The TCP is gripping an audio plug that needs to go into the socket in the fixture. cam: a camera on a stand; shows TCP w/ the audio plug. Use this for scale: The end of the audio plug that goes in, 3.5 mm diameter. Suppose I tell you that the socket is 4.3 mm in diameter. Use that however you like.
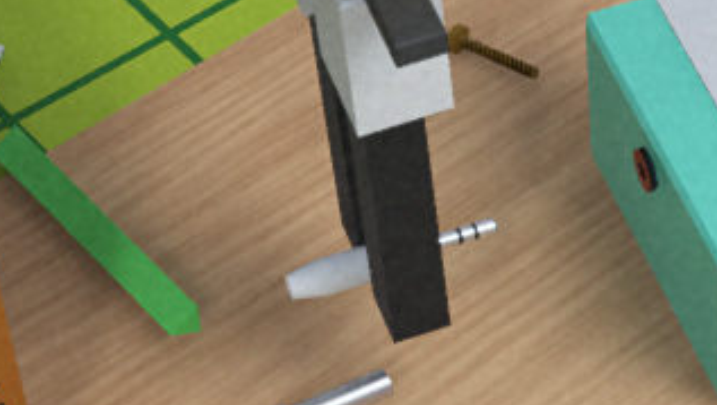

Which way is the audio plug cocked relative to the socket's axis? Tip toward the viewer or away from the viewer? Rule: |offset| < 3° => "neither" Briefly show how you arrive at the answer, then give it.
If it were straight, the audio plug would be seen about 79° from end-on
It's seen about 78° from end-on
Its rear end leans 79 - 78 = 1° toward the viewer, so its tip points away from the viewer
Answer: neither

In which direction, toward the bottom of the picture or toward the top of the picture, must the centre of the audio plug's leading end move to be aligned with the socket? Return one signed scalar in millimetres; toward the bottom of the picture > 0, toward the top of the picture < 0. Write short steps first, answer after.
Tip at (495,224), socket at (642,170)
Gap along the axis ≈ 33.5 mm
Pushed straight in, it lands at (642,179)
Its miss has a component of 8.7 px toward the bottom of the picture
Scale that way ≈ 4.65 px/mm
Offset = 8.7 / 4.65 = 1.9 mm
Answer: -1.9

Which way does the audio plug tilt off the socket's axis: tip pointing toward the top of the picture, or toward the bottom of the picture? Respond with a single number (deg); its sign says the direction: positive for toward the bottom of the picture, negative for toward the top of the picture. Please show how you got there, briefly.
Tip at (495,224)
30 mm back along its center line: (359,266)
If it were straight, that would be at (359,266)
The difference has a component of 0.2 px toward the top of the picture
At about 4.79 px/mm, that's 0.2 / 4.79 = 0.0 mm
Its rear end leans asin(0.0 / 30) = 0° that way
Answer: 0

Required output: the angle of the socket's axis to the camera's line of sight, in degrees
76

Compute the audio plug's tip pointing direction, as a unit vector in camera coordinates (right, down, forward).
[0.91, -0.26, 0.33]

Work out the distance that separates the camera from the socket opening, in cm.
69.5 cm

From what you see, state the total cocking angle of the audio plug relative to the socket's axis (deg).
1
